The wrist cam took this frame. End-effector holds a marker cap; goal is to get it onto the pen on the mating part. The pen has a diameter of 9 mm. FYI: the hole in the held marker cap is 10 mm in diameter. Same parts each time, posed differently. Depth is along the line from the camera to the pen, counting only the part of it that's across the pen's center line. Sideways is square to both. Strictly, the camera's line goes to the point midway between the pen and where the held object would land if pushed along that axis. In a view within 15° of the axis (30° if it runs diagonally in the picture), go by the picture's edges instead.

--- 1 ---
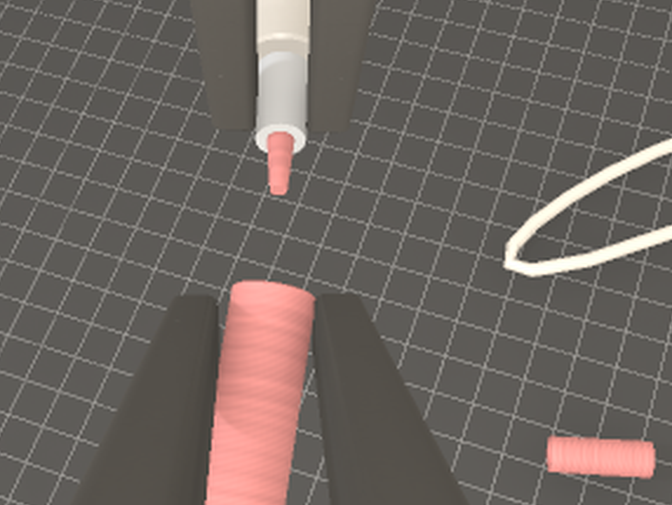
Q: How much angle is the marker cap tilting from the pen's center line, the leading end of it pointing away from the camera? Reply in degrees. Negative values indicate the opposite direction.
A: -17
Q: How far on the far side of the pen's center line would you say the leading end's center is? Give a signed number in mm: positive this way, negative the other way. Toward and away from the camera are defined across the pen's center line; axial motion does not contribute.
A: -0.4
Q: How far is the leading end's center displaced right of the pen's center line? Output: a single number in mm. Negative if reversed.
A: 0.0
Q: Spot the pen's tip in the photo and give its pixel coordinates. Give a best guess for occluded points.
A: (278, 190)

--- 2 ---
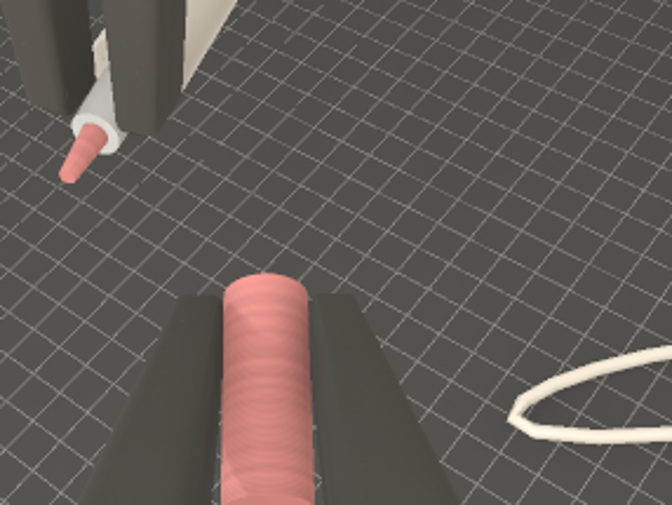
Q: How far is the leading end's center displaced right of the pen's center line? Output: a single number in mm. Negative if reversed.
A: +34.2
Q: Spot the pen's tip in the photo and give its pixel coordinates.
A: (67, 177)

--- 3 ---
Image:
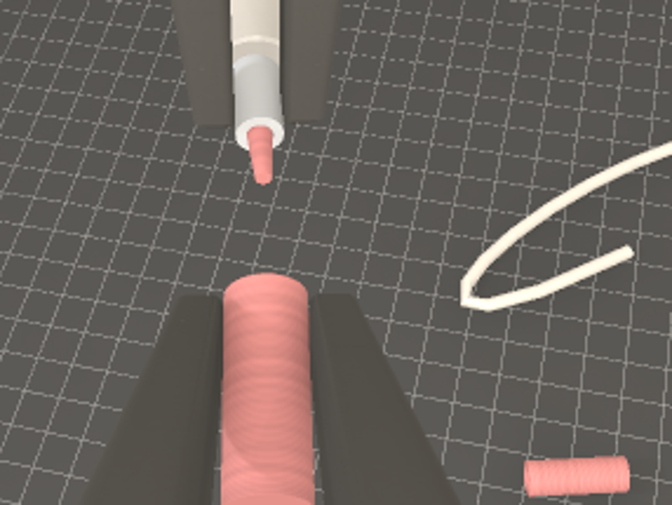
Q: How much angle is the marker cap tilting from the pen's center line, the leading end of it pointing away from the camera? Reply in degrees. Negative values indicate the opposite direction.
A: -4
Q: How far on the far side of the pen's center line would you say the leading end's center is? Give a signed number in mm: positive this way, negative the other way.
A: -0.8
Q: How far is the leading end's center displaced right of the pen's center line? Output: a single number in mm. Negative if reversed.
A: -1.2
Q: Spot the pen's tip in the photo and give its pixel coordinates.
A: (263, 178)

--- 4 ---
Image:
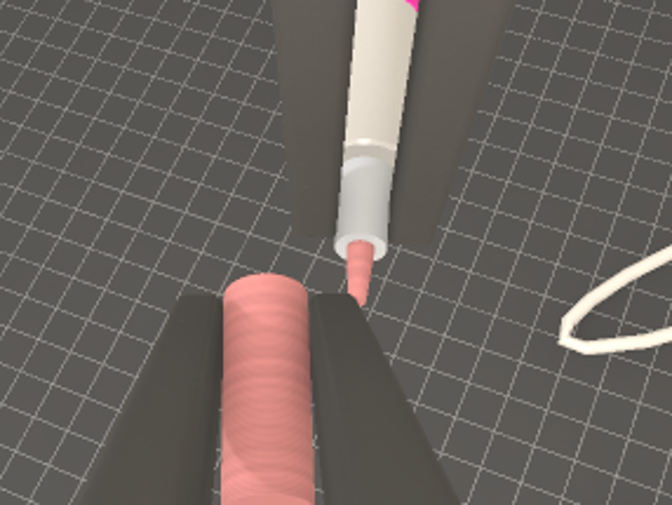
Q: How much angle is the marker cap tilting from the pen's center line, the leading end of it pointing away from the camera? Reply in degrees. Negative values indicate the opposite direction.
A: 0
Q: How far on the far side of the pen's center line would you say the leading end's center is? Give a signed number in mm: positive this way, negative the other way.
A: -3.1
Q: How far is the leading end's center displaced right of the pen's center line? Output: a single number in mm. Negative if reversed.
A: -13.7
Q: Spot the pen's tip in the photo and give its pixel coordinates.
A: (357, 301)

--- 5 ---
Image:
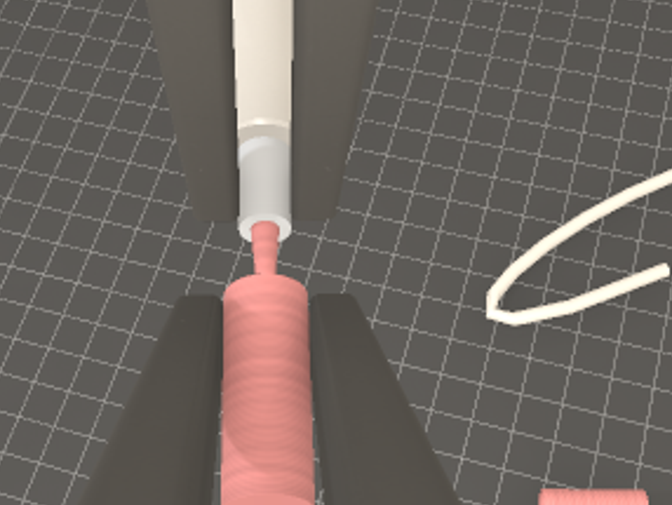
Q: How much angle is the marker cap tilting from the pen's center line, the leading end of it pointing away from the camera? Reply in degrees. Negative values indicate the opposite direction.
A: 0
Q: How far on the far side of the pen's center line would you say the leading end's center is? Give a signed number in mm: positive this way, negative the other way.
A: 0.0
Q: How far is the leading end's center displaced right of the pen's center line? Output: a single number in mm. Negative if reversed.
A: 0.0
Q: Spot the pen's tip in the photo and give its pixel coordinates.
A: (265, 282)

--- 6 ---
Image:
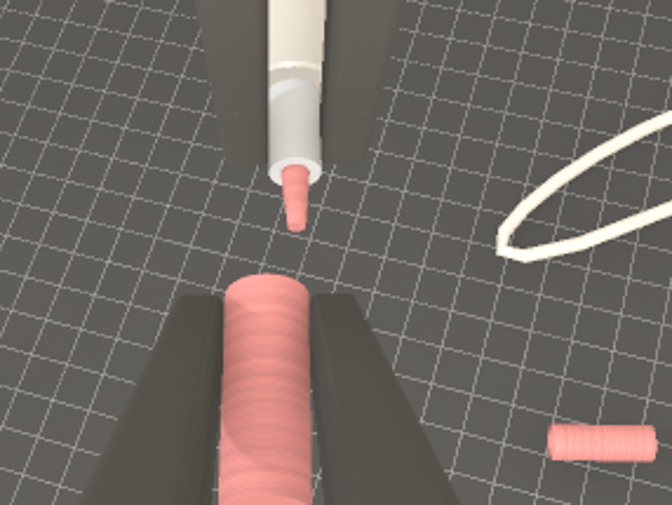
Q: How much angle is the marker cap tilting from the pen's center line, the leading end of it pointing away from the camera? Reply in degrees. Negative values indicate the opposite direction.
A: +3
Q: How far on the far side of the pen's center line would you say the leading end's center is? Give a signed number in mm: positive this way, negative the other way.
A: +2.7
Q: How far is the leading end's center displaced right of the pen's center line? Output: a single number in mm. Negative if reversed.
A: -4.7
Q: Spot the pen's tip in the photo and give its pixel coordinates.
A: (296, 226)

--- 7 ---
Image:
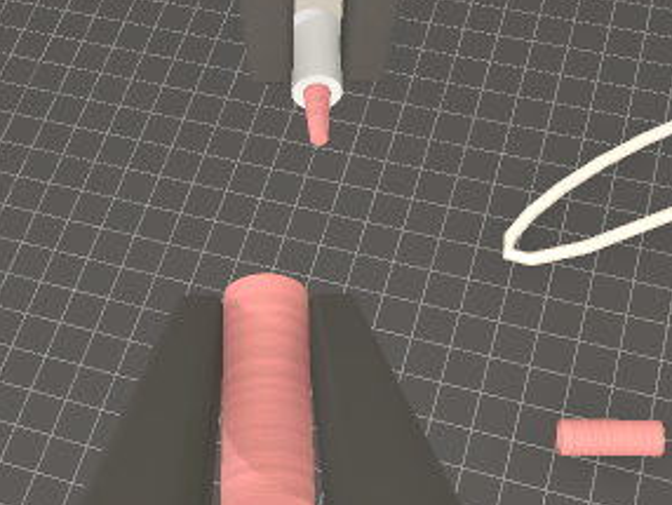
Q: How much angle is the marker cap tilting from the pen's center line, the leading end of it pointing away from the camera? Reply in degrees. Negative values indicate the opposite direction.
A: 0
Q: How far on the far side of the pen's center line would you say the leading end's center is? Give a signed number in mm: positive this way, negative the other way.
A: +3.9
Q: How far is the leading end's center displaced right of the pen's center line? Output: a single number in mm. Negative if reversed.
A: -8.8
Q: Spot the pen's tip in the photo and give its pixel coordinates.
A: (319, 139)

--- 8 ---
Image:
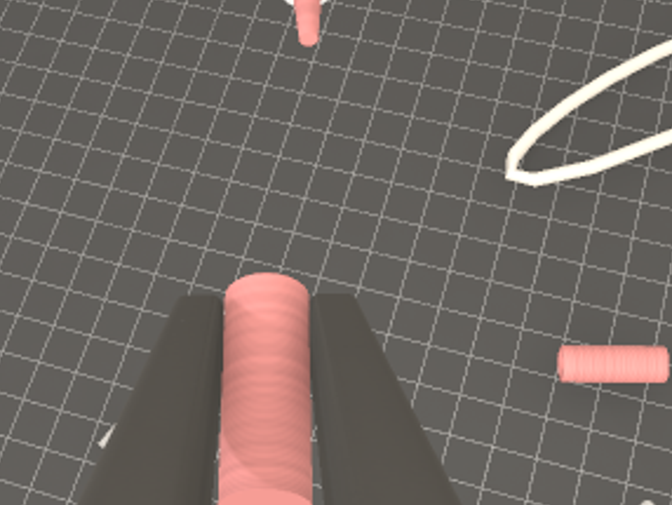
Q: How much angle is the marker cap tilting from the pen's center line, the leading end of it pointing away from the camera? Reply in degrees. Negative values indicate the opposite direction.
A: +6
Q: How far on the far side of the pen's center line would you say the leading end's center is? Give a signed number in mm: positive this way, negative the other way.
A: +20.7
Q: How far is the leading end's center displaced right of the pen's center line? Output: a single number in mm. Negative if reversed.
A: -6.9
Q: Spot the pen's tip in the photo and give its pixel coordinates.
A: (308, 39)
